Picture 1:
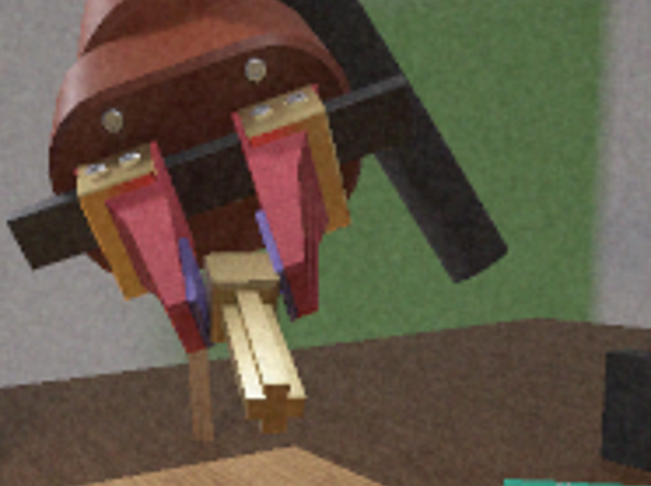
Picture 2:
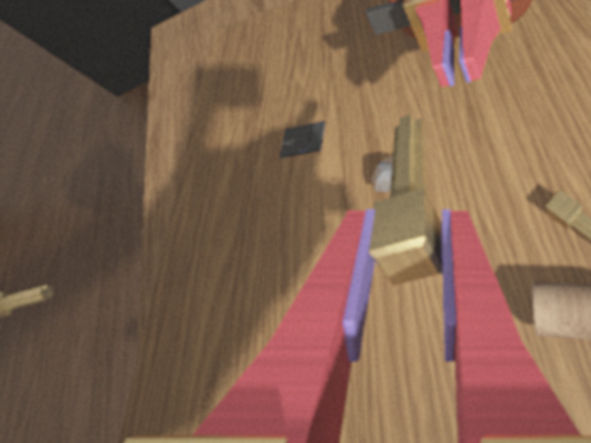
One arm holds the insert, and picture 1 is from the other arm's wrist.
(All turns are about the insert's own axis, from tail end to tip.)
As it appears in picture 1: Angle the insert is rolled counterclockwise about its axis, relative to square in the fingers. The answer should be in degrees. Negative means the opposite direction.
-19

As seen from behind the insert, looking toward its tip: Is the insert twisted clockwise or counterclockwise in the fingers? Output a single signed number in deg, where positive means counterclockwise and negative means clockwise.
19

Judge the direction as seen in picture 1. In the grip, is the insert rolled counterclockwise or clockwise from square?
clockwise

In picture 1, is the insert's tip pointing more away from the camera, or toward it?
toward
